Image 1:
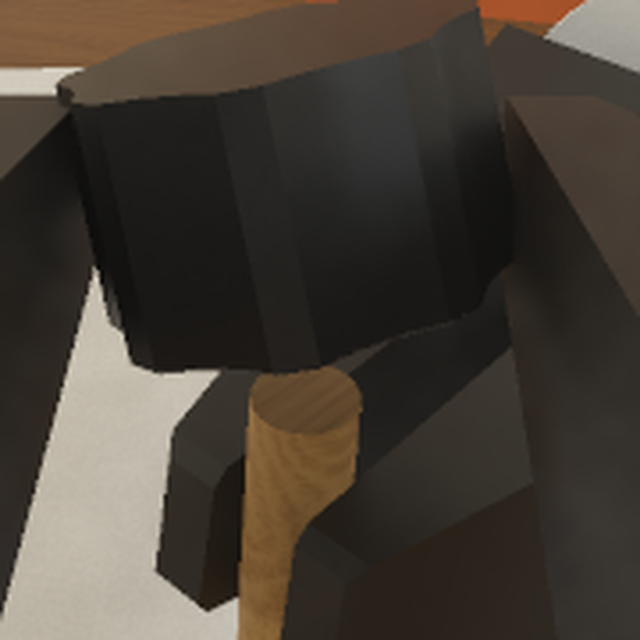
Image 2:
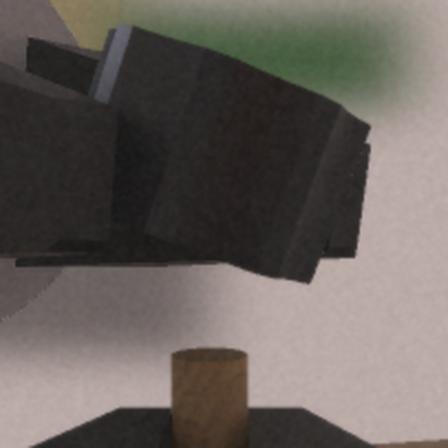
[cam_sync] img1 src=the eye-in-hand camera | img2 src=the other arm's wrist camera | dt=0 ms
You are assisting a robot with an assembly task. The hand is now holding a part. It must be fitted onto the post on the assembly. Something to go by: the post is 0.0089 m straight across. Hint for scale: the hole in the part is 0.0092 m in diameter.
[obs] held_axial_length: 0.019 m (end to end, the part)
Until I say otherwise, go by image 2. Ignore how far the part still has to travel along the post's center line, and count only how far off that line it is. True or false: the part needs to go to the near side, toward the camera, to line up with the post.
True
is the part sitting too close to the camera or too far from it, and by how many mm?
too far from the camera, 3.0 mm
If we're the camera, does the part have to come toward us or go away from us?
toward us
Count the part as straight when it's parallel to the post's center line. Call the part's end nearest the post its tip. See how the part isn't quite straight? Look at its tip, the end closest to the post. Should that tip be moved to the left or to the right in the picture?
Right
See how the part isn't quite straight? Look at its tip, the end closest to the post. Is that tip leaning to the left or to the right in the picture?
Left
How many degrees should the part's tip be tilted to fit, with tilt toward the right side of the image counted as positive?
20°
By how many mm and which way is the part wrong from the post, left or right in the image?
2.6 mm left
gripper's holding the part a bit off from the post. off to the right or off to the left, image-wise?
to the left
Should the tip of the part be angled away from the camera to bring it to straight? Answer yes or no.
no
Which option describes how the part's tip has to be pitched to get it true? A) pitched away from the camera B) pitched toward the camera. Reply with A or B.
B
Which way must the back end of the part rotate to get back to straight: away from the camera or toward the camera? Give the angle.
Away from the camera, 2°
